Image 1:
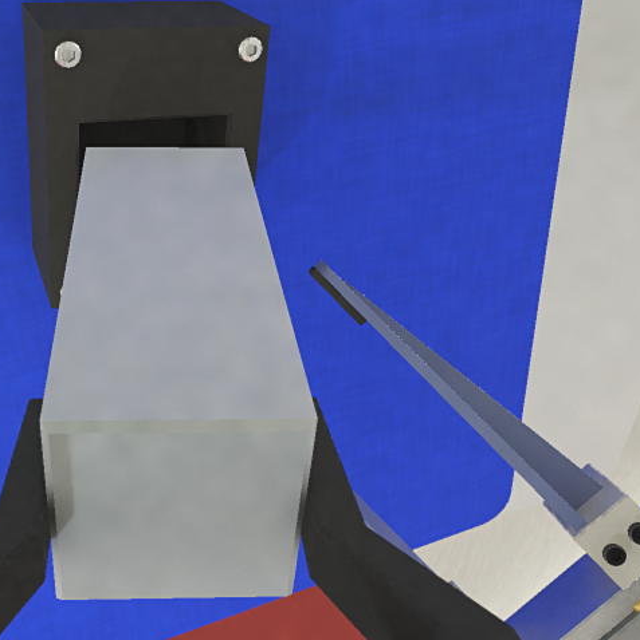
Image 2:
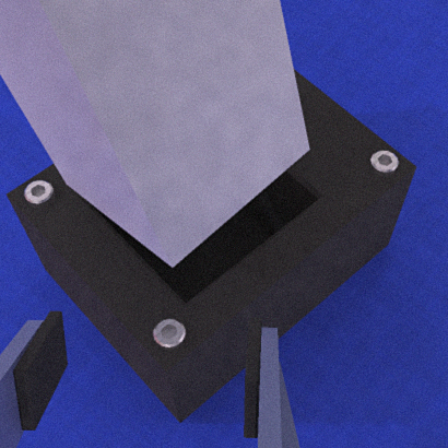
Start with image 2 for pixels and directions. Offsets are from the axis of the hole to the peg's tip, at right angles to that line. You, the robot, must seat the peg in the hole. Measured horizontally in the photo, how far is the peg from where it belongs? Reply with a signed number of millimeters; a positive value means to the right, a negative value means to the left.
-1.9 mm
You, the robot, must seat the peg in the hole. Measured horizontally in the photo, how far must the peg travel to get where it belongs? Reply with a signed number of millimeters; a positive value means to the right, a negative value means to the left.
+1.9 mm
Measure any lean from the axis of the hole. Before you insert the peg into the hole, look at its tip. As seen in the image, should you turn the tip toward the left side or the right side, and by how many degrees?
The left side, 11.7 degrees
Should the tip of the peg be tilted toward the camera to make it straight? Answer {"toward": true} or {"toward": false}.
{"toward": false}
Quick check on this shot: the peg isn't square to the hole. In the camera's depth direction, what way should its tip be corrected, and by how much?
Away from the camera, 10.8°
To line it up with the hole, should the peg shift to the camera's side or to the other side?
the other side
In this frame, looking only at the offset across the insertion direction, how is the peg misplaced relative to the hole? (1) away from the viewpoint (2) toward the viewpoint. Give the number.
2
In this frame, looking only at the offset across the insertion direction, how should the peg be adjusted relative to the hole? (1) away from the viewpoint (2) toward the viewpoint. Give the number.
1
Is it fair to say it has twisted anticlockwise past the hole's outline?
Yes
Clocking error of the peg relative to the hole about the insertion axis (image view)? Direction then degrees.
CCW 2.1 deg
